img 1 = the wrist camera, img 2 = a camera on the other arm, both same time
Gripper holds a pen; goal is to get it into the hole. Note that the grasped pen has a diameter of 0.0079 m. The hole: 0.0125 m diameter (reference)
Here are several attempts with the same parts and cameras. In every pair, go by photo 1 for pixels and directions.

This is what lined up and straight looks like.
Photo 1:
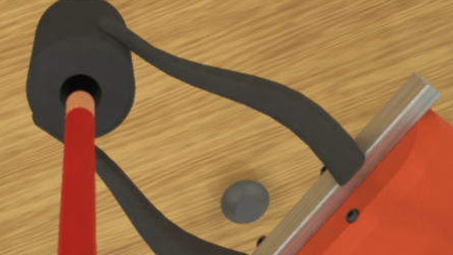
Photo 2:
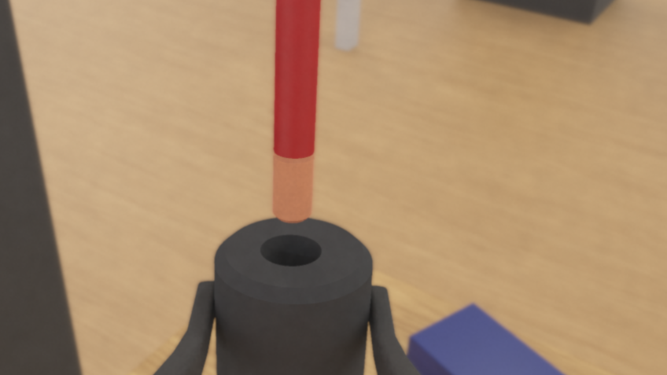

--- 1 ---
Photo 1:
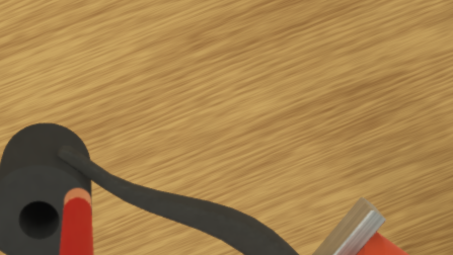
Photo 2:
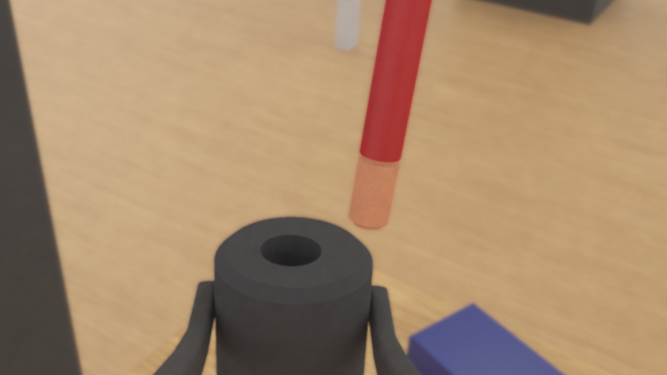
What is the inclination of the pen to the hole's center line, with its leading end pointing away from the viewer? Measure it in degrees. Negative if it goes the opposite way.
7

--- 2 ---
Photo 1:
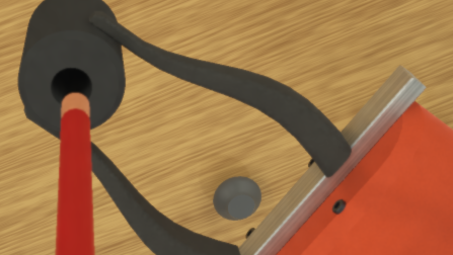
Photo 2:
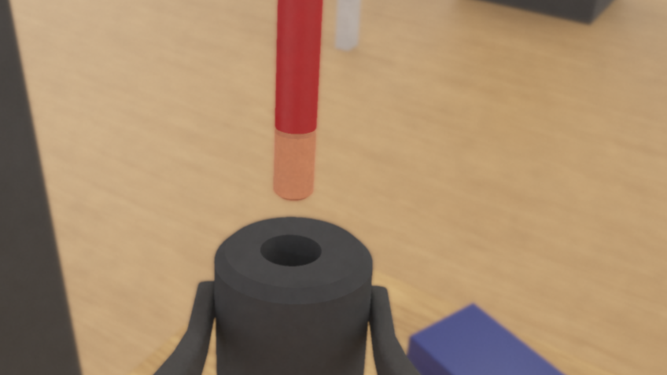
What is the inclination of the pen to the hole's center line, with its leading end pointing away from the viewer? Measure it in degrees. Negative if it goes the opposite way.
0
